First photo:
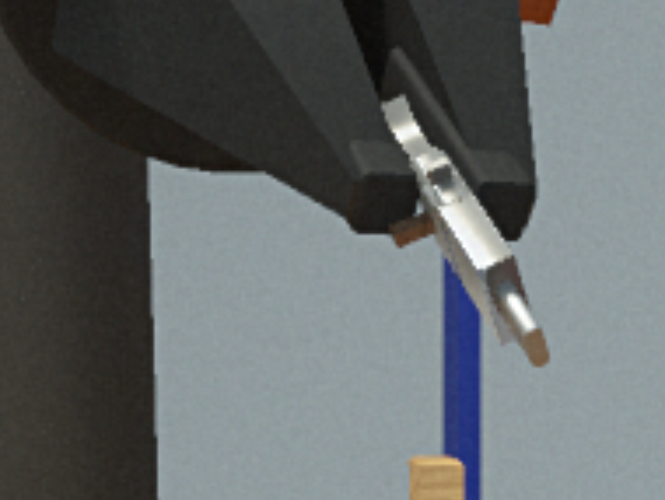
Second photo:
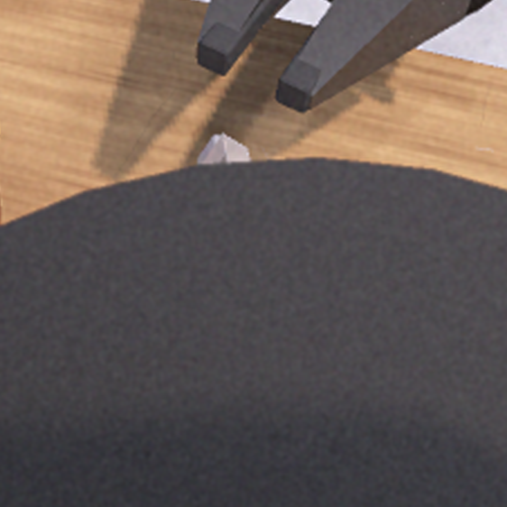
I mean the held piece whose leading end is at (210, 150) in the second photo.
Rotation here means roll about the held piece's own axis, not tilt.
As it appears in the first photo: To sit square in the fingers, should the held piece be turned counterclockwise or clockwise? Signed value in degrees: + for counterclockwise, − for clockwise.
-31
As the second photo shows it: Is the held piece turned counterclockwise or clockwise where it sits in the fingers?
Clockwise
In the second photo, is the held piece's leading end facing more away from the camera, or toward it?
Away
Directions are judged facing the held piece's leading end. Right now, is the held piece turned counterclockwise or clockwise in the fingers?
Counterclockwise
